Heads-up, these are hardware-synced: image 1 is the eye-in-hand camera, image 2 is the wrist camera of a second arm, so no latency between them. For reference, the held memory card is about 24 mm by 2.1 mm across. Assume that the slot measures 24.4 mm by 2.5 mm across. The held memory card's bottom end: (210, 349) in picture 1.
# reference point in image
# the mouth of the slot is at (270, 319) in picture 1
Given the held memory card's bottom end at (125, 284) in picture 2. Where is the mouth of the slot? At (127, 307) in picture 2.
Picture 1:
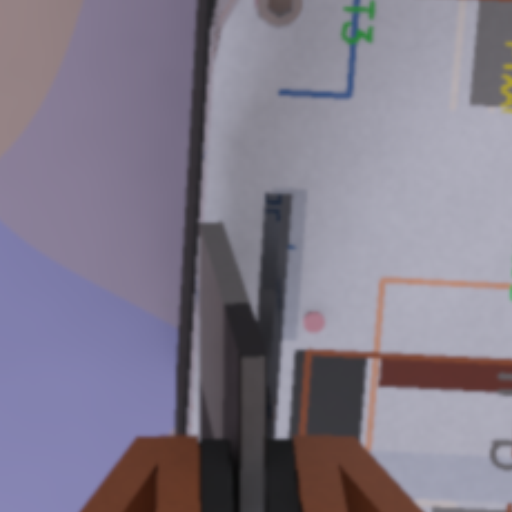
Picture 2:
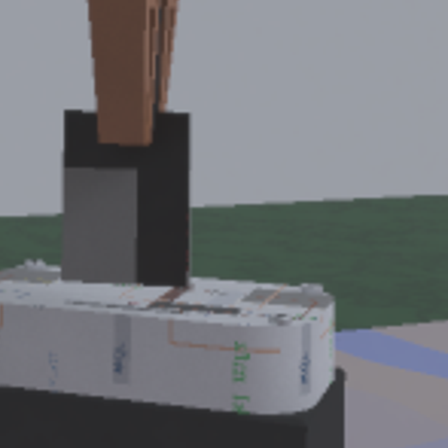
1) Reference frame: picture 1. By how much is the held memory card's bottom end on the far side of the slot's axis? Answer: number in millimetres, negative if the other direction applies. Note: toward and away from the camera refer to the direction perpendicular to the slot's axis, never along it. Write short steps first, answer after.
Picture 1: leading end at (210, 349), slot at (270, 319)
Picture 2: leading end at (125, 284), slot at (127, 307)
Let g be the gap along the axis, d the offset away from picture 1's camera, and s the offset to the right in picture 1
s ≈ -5.6 mm
In picture 1 it looks 2.1 mm out along the axis: 0.37 g + 0.93 d + 0.04 s = 2.1
In picture 2 it looks 4.2 mm out along the axis: 0.98 g - 0.02 d + 0.18 s = 4.2
Solving: g = 5.3 mm, d = 0.4 mm
Final answer: +0.4
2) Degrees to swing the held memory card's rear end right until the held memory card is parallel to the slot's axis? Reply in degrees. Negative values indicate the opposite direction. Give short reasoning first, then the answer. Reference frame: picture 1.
Leading end at (210, 349)
30 mm back along its center line: (249, 496)
If it were straight, that would be at (216, 506)
The difference has a component of 33.4 px right
At about 13.42 px/mm, that's 33.4 / 13.42 = 2.5 mm
Its rear end leans asin(2.5 / 30) = 5° that way, so its leading end points left
Final answer: -5
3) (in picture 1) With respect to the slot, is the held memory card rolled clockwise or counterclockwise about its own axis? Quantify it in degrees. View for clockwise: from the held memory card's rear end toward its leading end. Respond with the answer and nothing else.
counterclockwise, 3°
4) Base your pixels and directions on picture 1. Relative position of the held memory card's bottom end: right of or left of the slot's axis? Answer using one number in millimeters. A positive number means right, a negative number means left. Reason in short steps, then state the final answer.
Leading end at (210, 349), slot at (270, 319)
Gap along the axis ≈ 5.3 mm
Pushed straight in, it lands at (209, 327)
Its miss has a component of 61.0 px left
Scale that way ≈ 10.81 px/mm
Offset = 61.0 / 10.81 = 5.6 mm
Final answer: -5.6
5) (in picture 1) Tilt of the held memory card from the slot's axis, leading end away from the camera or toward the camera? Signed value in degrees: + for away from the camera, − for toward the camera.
+1
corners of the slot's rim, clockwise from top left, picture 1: (265, 192), (292, 194), (275, 441), (248, 440)
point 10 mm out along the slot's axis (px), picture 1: (275, 362)
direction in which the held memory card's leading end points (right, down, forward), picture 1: [-0.08, -0.21, 0.98]
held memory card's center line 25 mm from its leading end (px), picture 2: (126, 148)
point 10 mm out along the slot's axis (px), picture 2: (128, 254)
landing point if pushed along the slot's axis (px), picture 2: (124, 313)
